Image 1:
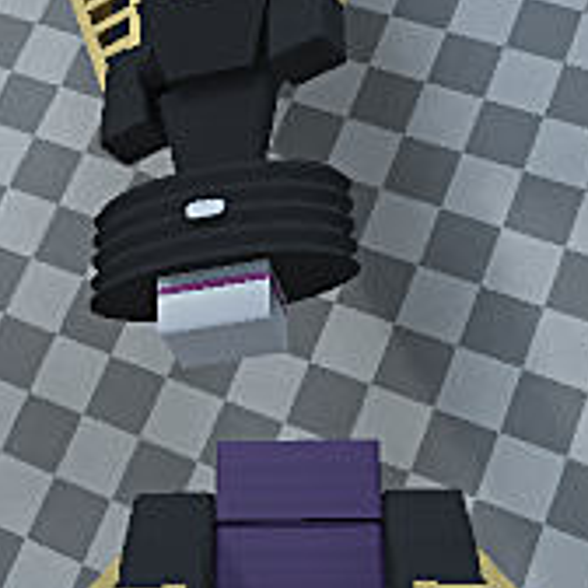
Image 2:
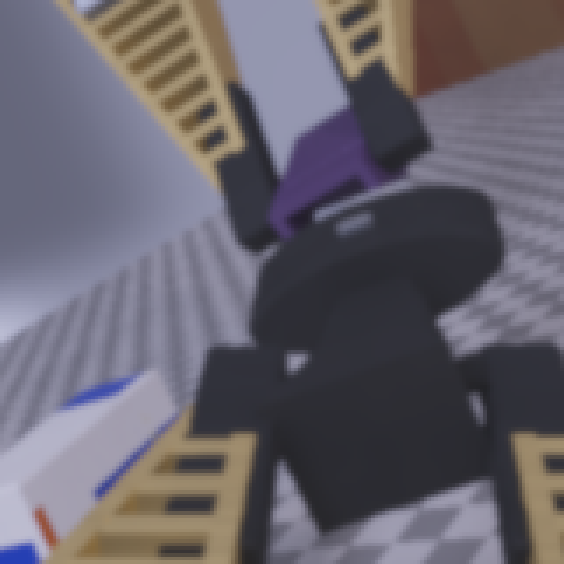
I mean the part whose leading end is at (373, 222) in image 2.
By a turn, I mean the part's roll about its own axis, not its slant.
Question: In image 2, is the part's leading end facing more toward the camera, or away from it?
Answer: Away

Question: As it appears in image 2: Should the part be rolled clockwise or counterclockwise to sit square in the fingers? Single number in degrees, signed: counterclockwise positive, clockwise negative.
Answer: -21.3
